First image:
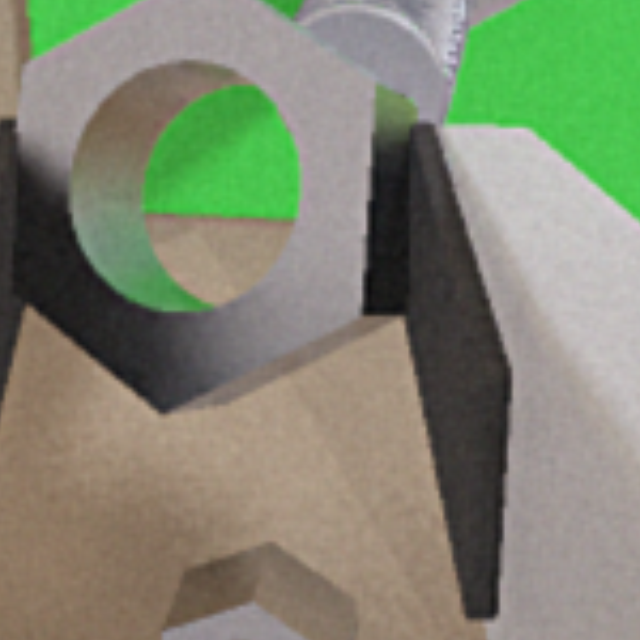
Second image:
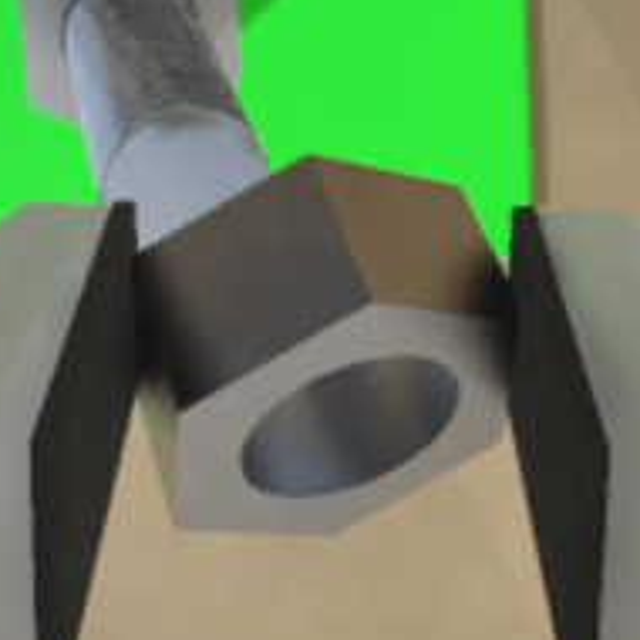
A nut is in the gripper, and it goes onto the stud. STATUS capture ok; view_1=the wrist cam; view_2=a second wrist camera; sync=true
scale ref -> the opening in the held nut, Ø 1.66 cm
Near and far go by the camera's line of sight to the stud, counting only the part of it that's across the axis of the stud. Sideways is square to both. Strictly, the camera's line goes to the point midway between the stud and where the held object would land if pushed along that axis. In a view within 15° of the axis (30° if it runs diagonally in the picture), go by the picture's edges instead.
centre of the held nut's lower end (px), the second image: x=293, y=278
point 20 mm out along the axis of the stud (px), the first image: x=320, y=190
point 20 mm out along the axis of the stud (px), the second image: x=221, y=288
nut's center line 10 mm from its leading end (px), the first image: x=200, y=187
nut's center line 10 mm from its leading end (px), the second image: x=335, y=386
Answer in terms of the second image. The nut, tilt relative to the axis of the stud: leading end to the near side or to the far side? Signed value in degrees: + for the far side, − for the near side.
-29
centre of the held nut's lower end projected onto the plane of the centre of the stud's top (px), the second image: x=247, y=179
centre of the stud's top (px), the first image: x=358, y=90
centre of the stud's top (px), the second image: x=187, y=191
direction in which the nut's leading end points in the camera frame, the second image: [-0.32, -0.63, 0.71]
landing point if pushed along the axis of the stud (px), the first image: x=296, y=92
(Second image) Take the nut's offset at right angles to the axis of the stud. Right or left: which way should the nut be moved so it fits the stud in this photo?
left
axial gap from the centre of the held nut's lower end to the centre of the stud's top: 20.8 mm
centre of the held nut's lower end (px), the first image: x=245, y=195
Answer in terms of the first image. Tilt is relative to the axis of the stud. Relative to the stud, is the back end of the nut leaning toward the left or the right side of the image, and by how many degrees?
Toward the left side, 17 degrees
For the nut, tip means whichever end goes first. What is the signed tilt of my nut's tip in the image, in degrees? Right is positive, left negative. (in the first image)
17°
